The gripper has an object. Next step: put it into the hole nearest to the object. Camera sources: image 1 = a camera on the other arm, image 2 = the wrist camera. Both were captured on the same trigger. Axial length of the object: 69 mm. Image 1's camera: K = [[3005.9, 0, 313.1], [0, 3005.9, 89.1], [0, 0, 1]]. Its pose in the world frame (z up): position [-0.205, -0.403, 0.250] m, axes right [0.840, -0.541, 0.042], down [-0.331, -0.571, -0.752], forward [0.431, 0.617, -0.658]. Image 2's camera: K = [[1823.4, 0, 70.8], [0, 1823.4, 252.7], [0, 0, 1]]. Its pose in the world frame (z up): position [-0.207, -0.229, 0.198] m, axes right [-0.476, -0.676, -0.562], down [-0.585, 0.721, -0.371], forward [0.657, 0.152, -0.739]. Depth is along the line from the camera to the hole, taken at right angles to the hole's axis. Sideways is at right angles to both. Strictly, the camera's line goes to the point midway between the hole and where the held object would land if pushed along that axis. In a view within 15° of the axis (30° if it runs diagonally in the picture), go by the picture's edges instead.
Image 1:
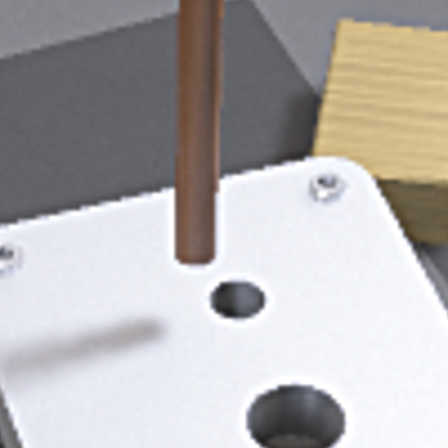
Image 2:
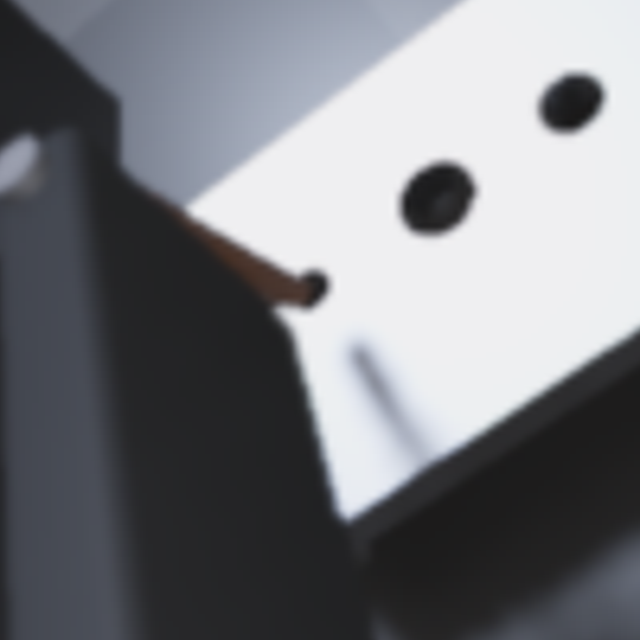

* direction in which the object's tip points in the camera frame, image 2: [0.65, 0.33, 0.68]
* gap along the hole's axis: 8.6 mm
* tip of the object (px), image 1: (195, 254)
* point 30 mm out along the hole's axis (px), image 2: (179, 189)
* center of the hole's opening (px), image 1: (237, 299)
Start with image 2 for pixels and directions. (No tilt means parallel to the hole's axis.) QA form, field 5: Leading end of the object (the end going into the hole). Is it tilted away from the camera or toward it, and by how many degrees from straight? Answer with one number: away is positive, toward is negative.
-4.1°
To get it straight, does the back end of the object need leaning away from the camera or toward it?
Toward the camera
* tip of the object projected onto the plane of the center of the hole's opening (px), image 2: (328, 319)
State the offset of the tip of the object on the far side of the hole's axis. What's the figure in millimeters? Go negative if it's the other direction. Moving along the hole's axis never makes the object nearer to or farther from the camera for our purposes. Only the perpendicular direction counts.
-4.7
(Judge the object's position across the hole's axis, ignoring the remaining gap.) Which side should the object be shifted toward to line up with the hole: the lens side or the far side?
the far side
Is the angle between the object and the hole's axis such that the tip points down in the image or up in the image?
up
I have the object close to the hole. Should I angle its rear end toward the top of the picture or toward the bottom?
Top
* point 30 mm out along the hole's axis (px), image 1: (244, 90)
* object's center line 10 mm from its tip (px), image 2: (242, 264)
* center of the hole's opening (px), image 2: (309, 289)
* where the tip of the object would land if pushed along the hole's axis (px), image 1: (194, 311)
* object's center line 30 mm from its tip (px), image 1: (200, 15)
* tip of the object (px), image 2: (293, 293)
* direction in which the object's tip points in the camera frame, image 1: [-0.04, 0.82, 0.57]
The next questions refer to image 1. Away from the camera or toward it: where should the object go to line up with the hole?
Away from it
